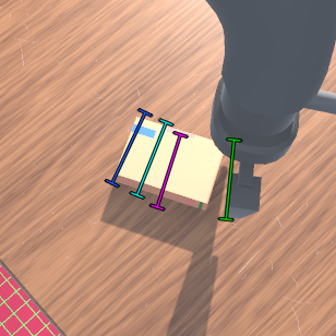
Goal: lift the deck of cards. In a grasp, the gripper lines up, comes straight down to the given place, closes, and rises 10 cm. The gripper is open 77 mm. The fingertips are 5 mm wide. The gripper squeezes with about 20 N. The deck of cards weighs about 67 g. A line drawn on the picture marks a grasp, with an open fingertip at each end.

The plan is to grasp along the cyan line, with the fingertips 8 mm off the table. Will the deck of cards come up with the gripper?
Yes
